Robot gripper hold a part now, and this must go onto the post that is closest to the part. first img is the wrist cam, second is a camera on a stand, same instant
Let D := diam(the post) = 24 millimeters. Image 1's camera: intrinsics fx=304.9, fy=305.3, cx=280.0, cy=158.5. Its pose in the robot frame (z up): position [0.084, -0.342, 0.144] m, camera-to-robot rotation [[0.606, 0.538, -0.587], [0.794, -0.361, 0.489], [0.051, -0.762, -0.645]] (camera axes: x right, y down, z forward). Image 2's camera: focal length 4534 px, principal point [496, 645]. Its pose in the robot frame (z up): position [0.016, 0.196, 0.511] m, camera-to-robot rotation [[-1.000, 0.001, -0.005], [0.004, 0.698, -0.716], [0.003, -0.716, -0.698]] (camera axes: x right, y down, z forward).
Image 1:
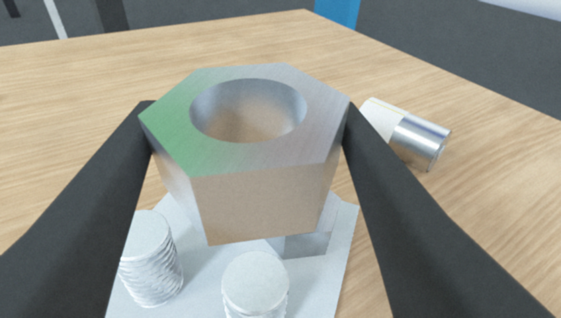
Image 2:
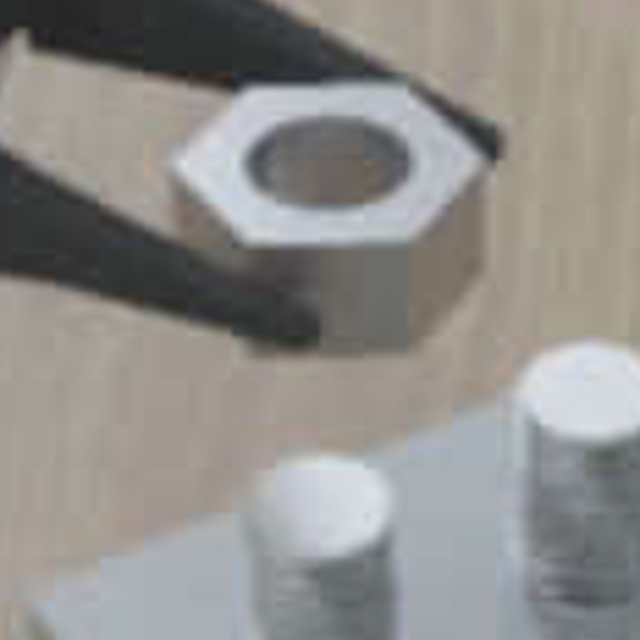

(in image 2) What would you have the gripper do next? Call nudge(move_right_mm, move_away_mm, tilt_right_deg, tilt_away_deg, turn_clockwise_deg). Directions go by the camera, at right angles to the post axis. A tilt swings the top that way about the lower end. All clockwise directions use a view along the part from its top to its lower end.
nudge(-2.9, 1.7, 0, -4, 0)
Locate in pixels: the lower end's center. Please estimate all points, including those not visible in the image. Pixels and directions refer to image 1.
[253, 174]
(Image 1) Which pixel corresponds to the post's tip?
[255, 278]
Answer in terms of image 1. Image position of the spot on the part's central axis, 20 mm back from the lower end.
[248, 107]
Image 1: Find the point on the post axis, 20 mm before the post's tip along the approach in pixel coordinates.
[255, 244]
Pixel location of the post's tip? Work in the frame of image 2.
[318, 504]
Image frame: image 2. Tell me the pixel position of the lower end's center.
[331, 279]
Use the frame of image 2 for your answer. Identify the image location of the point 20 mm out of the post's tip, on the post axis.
[315, 405]
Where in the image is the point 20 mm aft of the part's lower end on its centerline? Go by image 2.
[328, 165]
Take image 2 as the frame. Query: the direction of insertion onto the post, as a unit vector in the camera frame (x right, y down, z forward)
[0.00, 0.72, 0.70]
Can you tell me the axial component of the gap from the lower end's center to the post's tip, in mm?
45.5 mm
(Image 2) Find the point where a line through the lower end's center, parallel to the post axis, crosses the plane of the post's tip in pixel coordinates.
[338, 511]
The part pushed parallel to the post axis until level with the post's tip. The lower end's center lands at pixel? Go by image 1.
[254, 269]
